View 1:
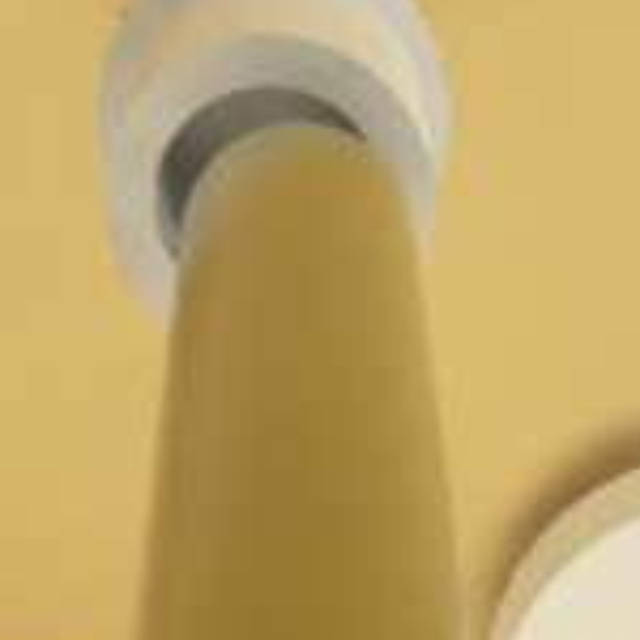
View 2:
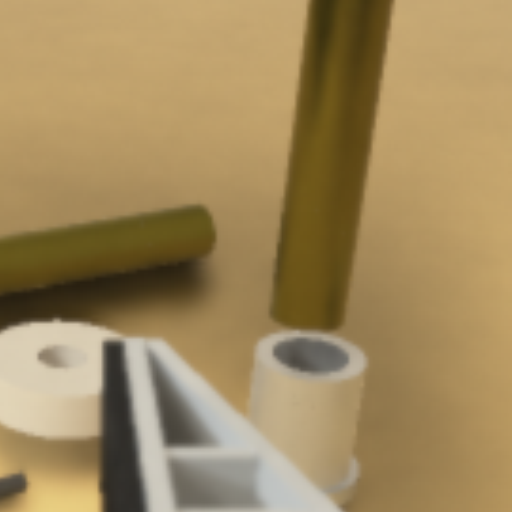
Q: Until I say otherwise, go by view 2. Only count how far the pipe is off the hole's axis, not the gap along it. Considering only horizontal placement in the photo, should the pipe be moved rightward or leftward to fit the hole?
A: It should be moved rightward.

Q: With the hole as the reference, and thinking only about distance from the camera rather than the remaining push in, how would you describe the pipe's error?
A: Closer to the camera than the target
